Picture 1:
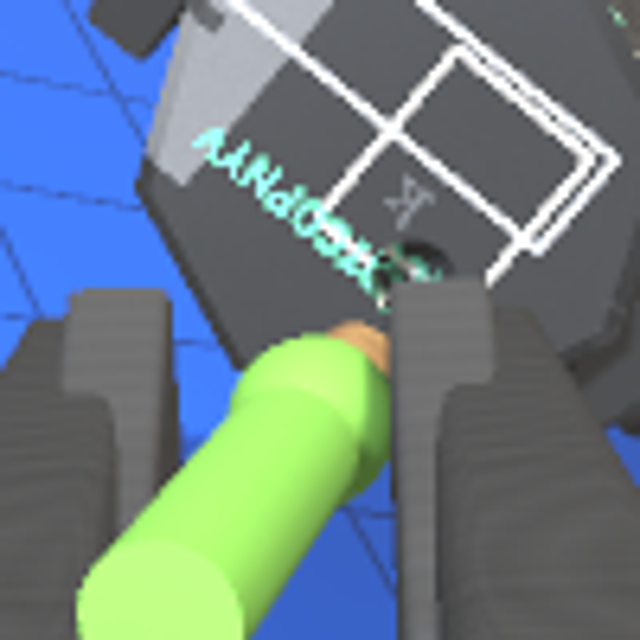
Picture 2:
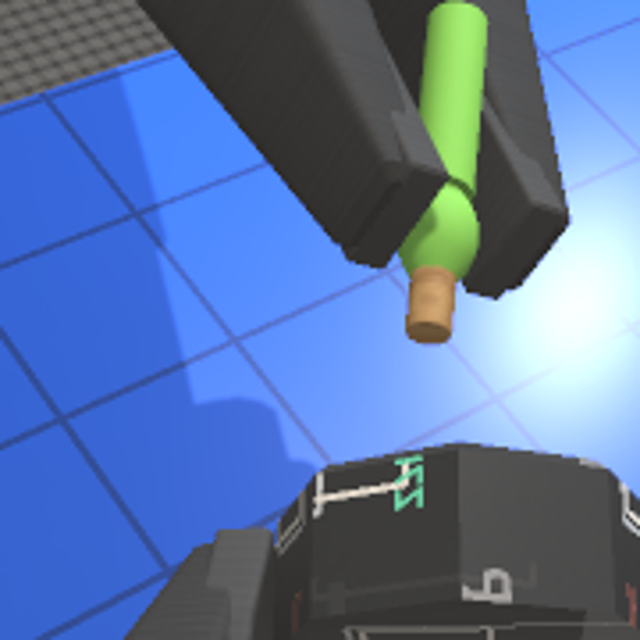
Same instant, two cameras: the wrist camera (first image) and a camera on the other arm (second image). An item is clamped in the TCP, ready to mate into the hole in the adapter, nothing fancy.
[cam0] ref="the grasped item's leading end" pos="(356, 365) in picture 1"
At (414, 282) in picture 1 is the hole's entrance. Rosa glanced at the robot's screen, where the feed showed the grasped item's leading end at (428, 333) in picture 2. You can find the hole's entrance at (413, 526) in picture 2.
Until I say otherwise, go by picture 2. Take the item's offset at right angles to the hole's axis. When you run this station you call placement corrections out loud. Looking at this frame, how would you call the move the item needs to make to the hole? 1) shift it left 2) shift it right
1
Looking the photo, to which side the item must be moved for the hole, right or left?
Left
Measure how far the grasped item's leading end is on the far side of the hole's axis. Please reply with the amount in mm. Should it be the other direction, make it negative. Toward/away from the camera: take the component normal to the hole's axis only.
+1.2
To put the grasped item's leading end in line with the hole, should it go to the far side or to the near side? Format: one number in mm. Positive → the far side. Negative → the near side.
-1.2
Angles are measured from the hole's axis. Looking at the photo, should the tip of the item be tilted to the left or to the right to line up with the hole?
To the right.
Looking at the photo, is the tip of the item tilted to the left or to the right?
To the left.
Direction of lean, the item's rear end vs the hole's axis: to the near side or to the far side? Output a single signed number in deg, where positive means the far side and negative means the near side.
+4
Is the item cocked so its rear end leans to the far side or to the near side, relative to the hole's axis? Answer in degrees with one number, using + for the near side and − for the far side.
-4
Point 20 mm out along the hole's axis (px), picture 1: (394, 348)
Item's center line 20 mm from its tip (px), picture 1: (289, 452)
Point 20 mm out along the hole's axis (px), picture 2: (413, 364)
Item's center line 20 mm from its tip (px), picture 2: (441, 196)
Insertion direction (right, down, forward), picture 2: [0.01, 0.92, -0.38]
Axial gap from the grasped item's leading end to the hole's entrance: 24.7 mm
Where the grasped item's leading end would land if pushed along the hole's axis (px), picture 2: (428, 530)
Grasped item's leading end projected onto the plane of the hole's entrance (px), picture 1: (385, 282)
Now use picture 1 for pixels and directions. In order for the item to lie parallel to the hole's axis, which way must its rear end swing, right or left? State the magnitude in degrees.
6° right
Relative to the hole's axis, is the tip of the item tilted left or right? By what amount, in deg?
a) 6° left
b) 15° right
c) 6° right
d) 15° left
c
